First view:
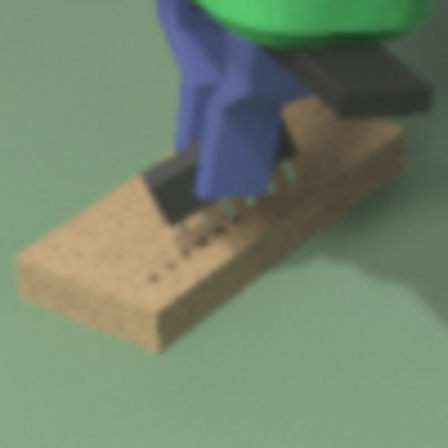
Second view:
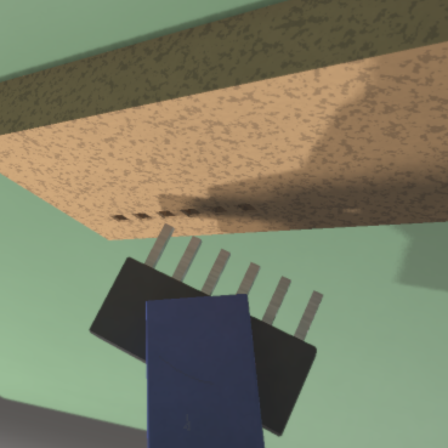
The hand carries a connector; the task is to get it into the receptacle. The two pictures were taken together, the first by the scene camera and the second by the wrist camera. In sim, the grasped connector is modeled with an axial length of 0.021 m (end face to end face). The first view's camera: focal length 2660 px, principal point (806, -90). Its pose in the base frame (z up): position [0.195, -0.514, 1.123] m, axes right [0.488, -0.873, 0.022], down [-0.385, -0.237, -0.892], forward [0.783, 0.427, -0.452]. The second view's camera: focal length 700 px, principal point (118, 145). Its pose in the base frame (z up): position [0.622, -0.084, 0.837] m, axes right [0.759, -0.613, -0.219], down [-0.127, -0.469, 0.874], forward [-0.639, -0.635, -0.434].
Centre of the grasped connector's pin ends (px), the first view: (241, 209)
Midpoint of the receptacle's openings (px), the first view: (195, 247)
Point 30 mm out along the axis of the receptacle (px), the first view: (183, 129)
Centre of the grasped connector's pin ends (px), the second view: (240, 258)
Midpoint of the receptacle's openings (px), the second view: (178, 214)
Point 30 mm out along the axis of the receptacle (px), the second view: (141, 400)
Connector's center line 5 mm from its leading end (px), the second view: (227, 286)
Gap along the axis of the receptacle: 6.1 mm
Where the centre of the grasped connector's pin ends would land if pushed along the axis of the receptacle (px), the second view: (246, 222)
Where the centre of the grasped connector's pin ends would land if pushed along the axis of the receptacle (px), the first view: (243, 232)
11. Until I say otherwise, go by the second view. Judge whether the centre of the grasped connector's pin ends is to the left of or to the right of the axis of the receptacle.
Right
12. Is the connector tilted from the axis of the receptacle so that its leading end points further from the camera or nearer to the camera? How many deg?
7.4° nearer
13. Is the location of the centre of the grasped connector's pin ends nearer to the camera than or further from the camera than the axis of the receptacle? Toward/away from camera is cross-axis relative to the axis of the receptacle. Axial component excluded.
Nearer
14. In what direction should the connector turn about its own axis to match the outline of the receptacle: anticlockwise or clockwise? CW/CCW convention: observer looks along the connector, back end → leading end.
Anticlockwise
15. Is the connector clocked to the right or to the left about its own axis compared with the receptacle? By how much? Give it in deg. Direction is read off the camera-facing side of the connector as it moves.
26.8° right
